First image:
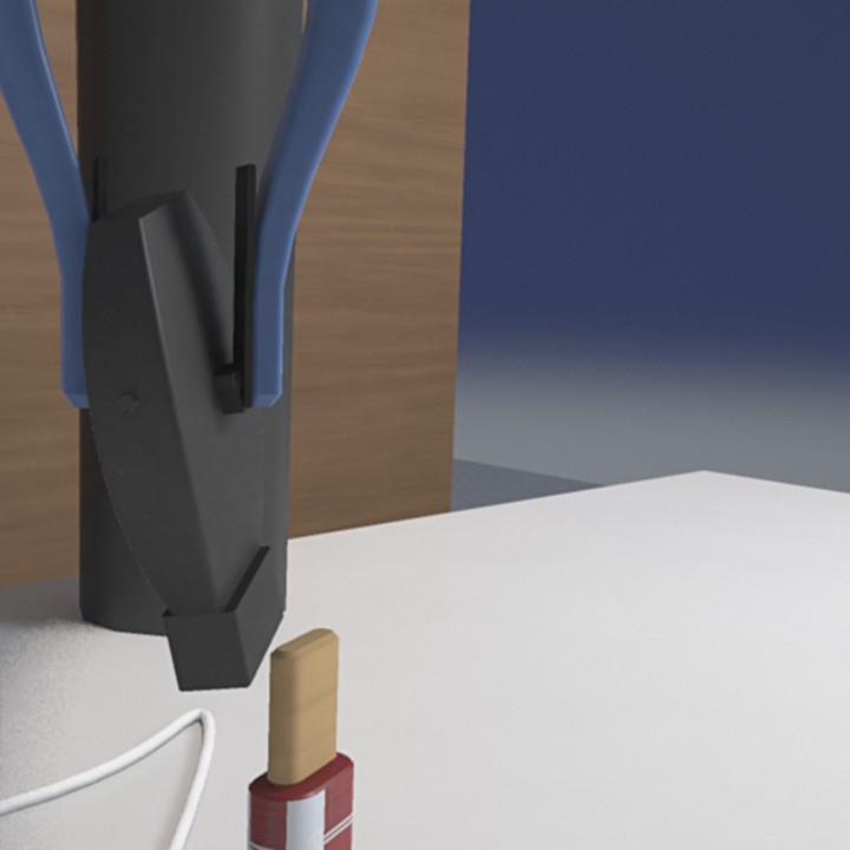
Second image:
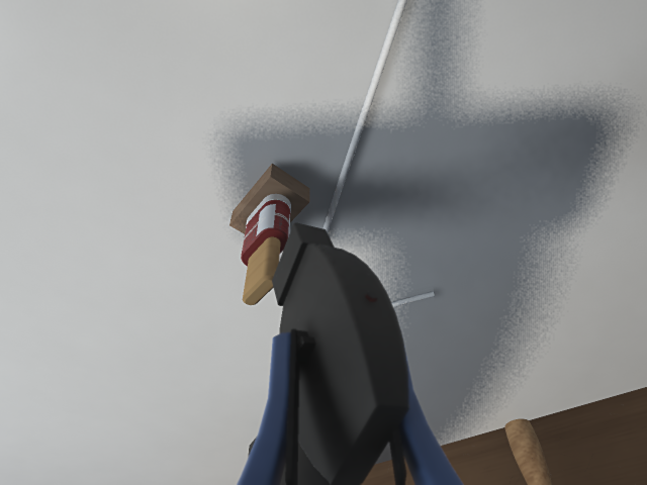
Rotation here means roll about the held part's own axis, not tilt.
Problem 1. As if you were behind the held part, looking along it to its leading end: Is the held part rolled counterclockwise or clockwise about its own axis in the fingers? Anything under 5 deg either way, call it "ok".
Clockwise
